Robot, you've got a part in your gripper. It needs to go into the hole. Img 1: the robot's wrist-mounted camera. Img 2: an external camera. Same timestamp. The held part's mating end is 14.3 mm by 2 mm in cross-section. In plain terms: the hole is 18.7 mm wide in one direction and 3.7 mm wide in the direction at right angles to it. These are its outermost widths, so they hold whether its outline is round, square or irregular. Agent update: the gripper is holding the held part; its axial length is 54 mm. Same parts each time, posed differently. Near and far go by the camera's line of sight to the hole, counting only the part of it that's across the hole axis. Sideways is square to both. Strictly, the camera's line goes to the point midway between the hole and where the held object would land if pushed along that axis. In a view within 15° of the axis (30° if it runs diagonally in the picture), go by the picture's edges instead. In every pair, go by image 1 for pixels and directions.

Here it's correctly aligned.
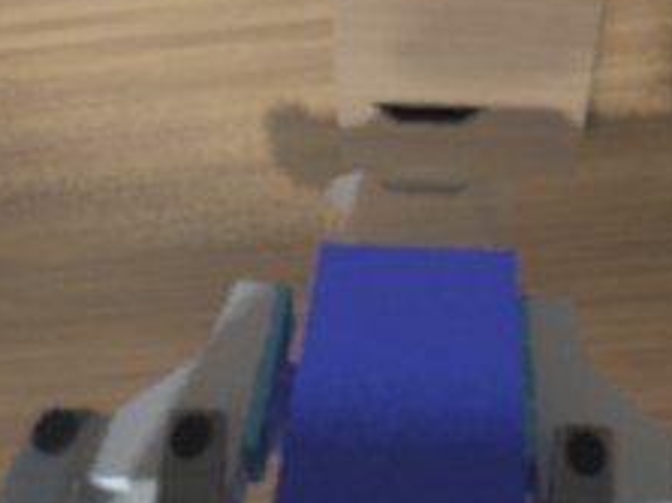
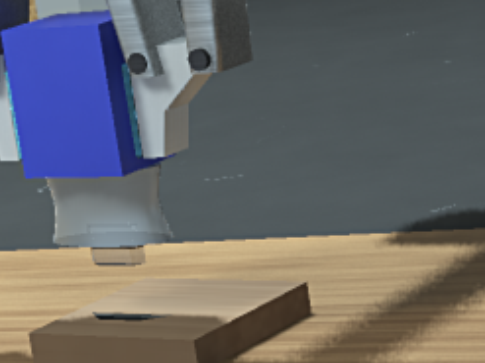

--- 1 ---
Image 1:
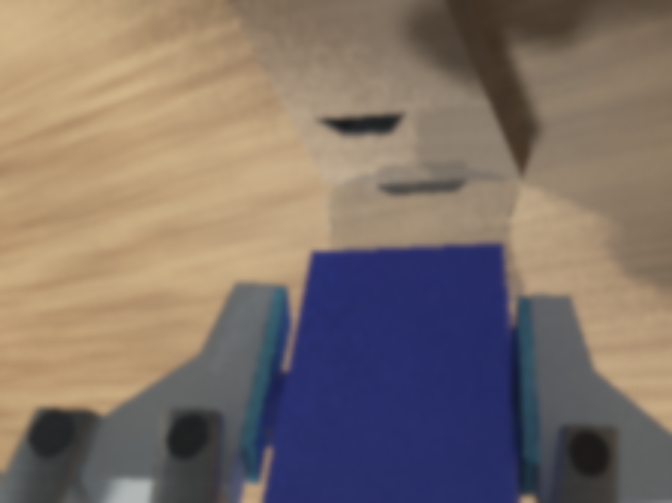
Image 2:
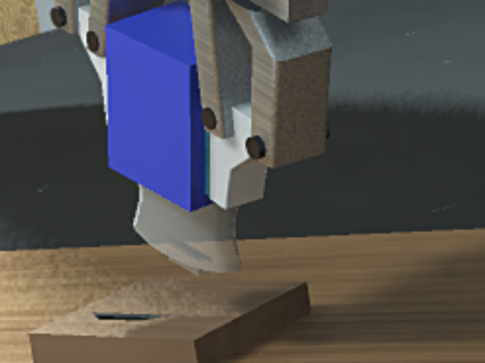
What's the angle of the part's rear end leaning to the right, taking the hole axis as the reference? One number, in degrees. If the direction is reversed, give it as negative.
18

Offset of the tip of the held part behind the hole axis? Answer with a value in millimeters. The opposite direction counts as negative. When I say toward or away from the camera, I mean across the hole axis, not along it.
-13.0

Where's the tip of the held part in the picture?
(423, 167)

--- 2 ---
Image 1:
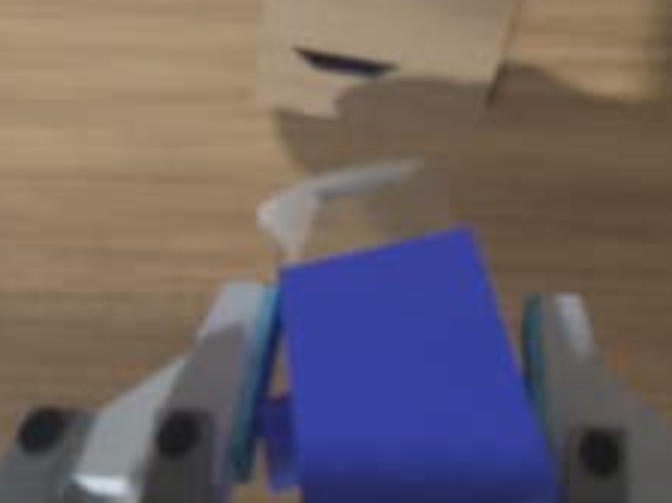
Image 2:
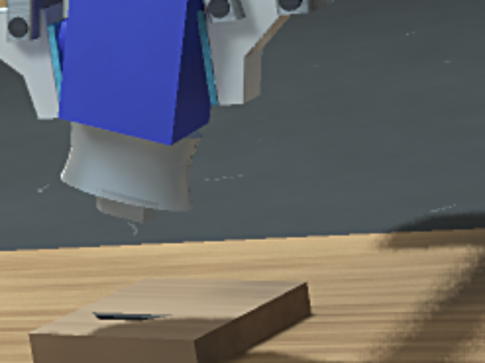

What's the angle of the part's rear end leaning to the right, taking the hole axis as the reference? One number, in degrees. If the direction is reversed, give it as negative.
17

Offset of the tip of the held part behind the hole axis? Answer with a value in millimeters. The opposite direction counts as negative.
0.4

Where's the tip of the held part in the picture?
(352, 167)

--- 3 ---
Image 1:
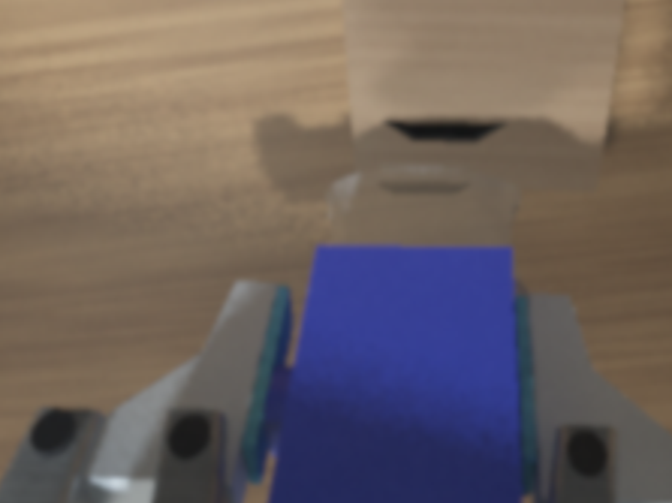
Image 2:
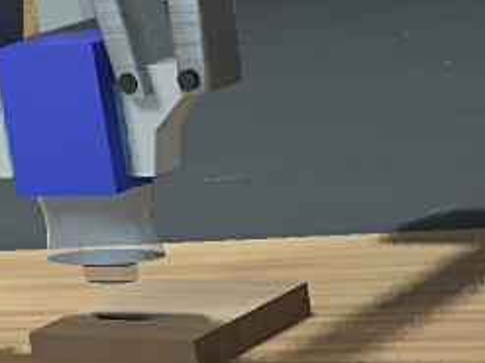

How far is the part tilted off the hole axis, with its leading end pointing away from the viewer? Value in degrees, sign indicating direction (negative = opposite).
0

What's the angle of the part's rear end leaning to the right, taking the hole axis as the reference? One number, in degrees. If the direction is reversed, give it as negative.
0

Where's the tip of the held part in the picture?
(425, 167)

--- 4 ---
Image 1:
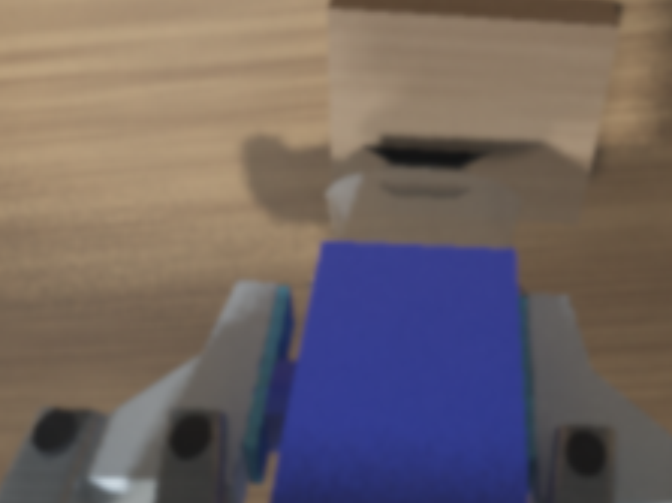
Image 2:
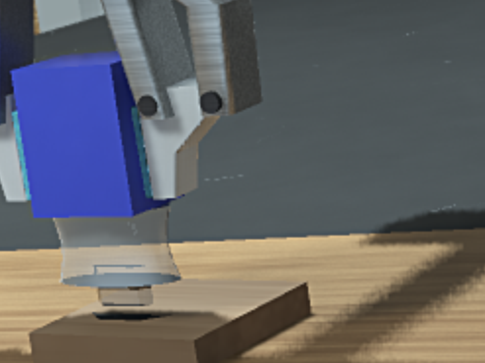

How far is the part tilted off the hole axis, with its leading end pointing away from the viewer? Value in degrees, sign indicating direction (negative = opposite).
1

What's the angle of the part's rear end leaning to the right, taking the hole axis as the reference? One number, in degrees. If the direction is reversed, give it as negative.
0

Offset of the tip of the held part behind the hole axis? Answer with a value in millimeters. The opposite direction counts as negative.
-0.1

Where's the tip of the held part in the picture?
(426, 171)

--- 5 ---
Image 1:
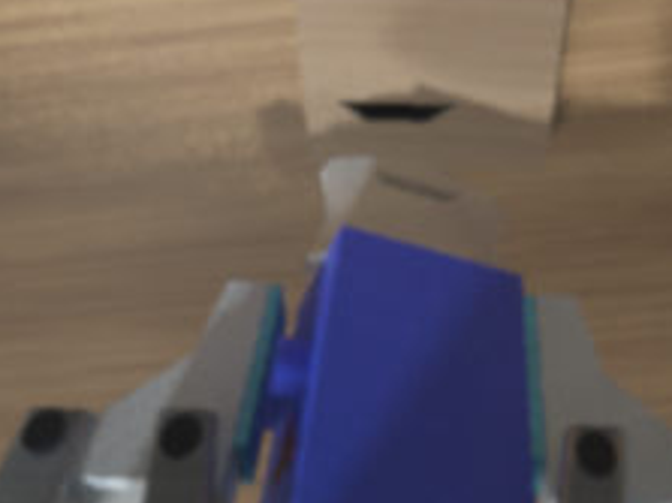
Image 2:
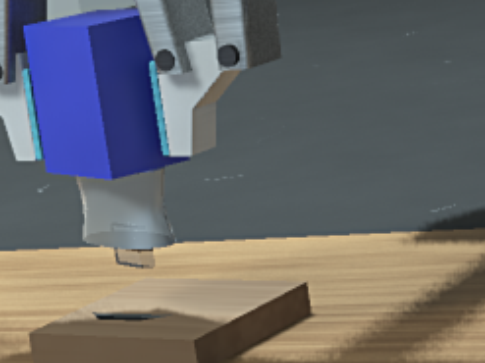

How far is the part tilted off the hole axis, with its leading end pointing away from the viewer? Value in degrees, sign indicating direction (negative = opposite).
1

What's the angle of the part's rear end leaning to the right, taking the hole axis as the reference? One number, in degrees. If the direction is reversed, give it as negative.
0

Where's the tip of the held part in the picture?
(417, 167)
